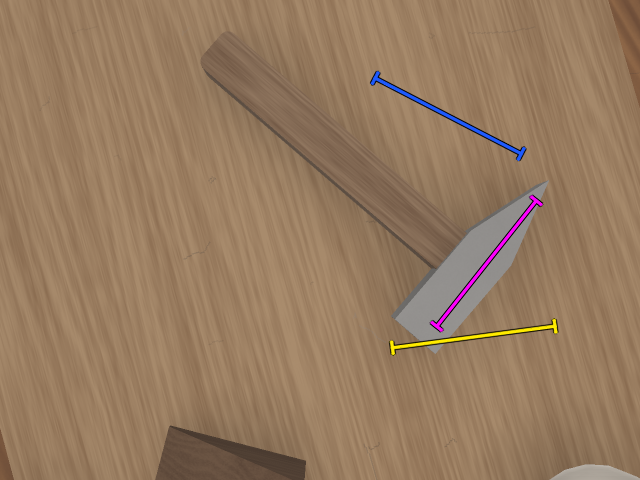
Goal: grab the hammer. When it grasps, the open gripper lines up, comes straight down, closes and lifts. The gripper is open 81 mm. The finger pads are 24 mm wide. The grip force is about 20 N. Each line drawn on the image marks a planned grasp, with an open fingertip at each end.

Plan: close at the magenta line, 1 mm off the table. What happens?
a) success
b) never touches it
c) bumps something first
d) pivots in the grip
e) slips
c
